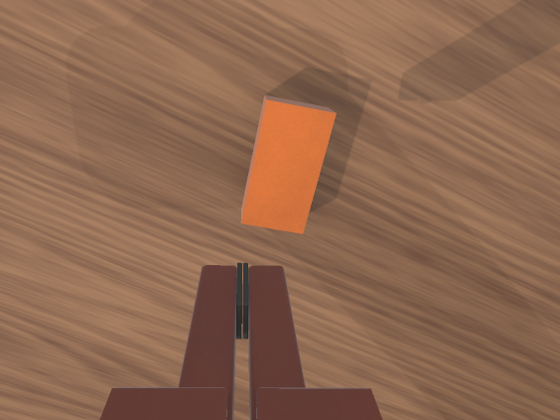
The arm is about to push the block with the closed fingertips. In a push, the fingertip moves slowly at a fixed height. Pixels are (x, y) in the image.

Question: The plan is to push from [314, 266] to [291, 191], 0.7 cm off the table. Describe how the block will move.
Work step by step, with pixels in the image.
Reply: In the image, it goes mostly up.
The center of mass is at [284, 165].
The push's line passes through the center of mass.
Pushing up, through the center of mass, slides it with almost no turn.
Answer: It slides along with almost no turn.
